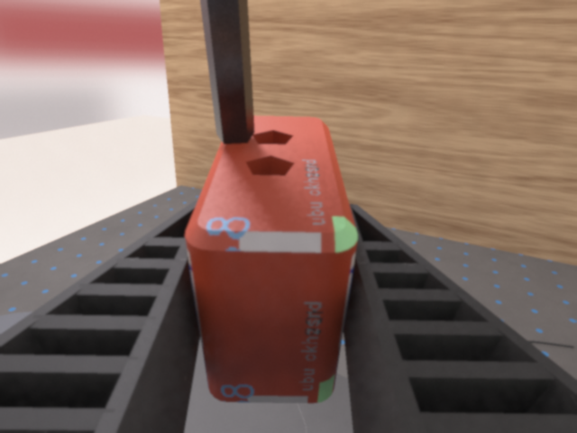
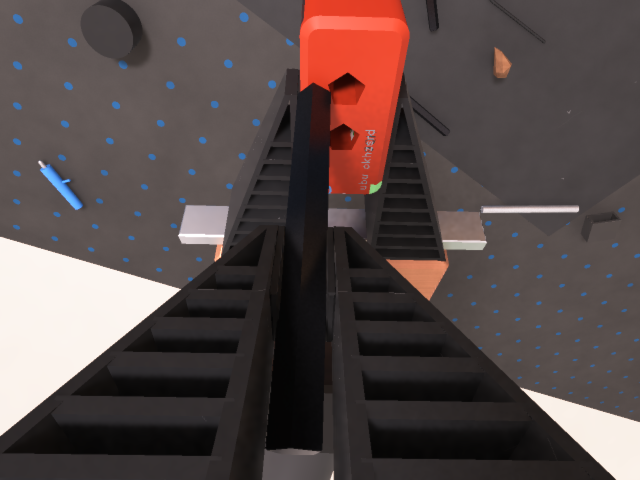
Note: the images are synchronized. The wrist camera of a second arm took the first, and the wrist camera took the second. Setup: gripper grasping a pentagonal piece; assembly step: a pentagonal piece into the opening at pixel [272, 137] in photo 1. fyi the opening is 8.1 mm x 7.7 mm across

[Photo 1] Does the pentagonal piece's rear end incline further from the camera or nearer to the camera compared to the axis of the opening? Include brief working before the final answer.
If it were straight, the pentagonal piece would be seen about 69° from end-on
It's seen about 64° from end-on
Its rear end leans 69 - 64 = 5° nearer to the camera, so its tip points further from the camera
Answer: nearer
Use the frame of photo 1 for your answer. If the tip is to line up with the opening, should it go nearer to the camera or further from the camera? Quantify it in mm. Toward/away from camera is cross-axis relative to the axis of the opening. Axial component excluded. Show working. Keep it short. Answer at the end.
Photo 1: tip at (235, 136), opening at (272, 137)
Photo 2: tip at (314, 96), opening at (346, 90)
Let g be the gap along the axis, d the offset away from photo 1's camera, and s the offset to the right in photo 1
s ≈ -6.8 mm
In photo 1 it looks 0.1 mm out along the axis: 0.93 g + 0.35 d + 0.02 s = 0.1
In photo 2 it looks 0.6 mm out along the axis: 0.52 g - 0.85 d + 0.04 s = 0.6
Solving: g = 0.5 mm, d = -0.7 mm
Answer: further, 0.7 mm
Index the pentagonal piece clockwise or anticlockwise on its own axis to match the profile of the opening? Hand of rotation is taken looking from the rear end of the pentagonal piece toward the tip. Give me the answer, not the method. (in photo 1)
clockwise
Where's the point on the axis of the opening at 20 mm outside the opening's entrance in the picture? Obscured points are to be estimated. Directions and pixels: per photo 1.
(272, 18)
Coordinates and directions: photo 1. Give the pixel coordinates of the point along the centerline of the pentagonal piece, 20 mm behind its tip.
(225, 16)
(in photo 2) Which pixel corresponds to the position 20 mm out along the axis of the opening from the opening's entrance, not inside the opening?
(349, 150)
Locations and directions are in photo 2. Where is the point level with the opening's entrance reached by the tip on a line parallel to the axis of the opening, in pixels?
(314, 95)
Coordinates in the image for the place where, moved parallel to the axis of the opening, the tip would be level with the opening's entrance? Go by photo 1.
(235, 139)
